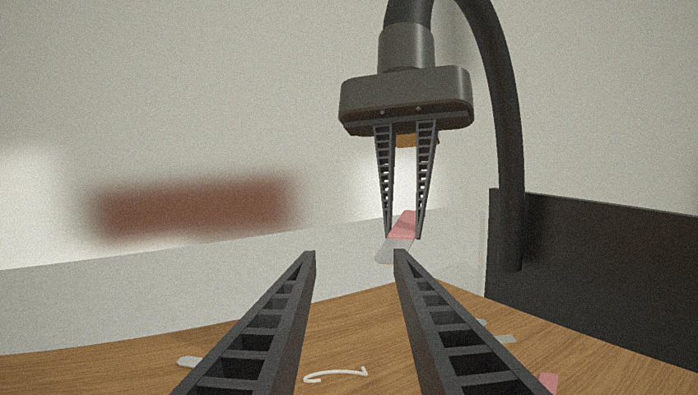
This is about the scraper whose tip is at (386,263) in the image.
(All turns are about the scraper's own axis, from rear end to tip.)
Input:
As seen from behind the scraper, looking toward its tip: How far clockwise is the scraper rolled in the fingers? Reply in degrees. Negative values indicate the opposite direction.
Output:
-4
